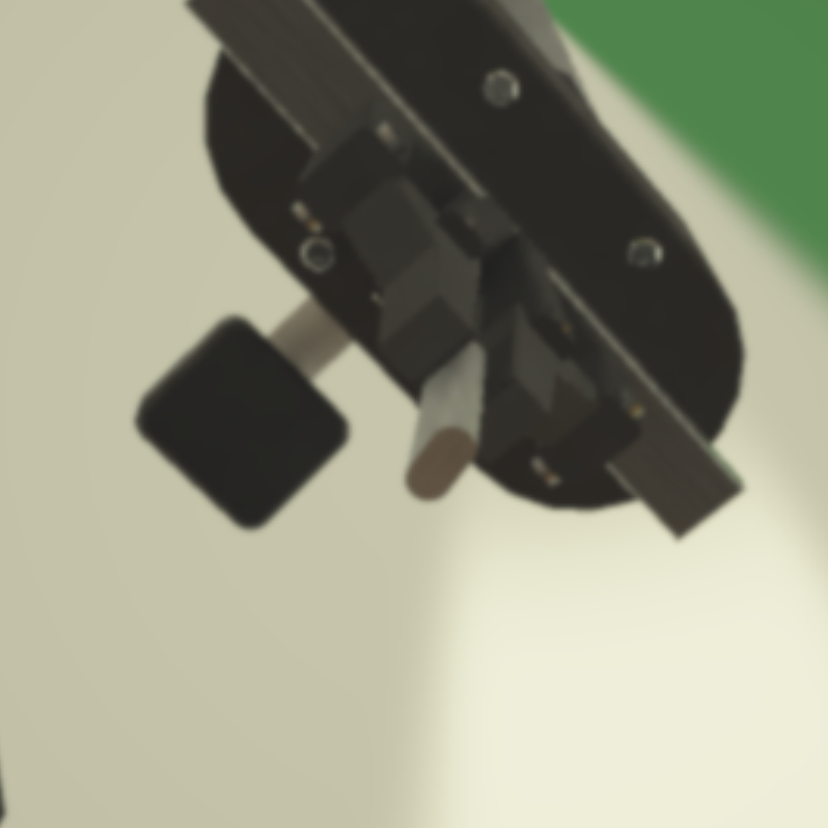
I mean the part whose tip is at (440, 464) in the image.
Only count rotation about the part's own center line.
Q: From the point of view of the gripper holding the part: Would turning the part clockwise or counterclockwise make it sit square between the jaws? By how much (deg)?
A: 12° counterclockwise

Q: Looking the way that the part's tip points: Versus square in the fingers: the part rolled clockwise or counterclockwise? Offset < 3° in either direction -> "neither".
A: Clockwise

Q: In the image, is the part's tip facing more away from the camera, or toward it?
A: Toward
